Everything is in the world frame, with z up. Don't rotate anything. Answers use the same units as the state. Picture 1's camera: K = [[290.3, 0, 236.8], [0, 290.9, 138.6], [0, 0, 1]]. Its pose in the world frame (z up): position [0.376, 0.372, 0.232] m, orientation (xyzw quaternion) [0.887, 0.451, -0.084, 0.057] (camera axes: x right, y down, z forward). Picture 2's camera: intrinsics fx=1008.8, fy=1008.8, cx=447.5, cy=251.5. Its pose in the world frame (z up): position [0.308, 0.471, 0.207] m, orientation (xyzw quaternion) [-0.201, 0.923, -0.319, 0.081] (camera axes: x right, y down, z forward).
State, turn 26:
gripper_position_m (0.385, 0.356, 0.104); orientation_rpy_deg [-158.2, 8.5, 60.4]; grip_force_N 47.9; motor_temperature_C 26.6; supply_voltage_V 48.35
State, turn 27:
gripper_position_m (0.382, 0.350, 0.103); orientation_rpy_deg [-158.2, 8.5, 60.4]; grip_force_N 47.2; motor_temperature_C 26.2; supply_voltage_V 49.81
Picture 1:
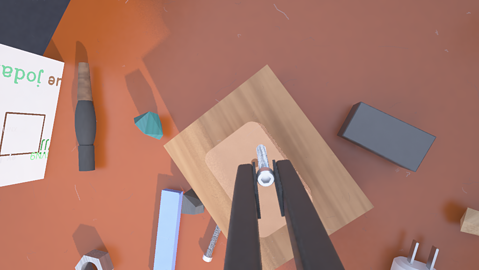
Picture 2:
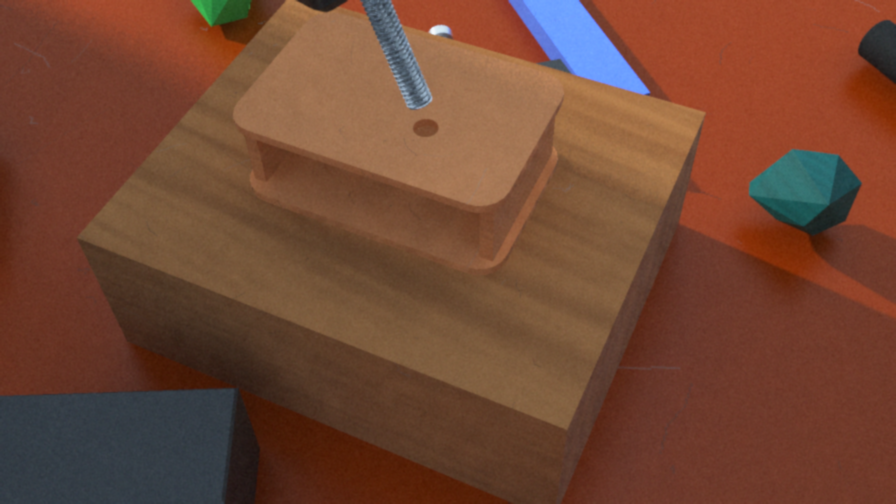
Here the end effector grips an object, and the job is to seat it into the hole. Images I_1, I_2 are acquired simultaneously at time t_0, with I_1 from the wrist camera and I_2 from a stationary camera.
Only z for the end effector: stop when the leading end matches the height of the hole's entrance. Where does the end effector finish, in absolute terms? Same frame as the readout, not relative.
(0.382, 0.350, 0.086)

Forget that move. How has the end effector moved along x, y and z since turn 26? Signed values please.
(-0.003, -0.006, -0.001)

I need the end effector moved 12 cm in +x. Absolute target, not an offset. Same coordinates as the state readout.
(0.502, 0.350, 0.103)

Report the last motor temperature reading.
26.2 C
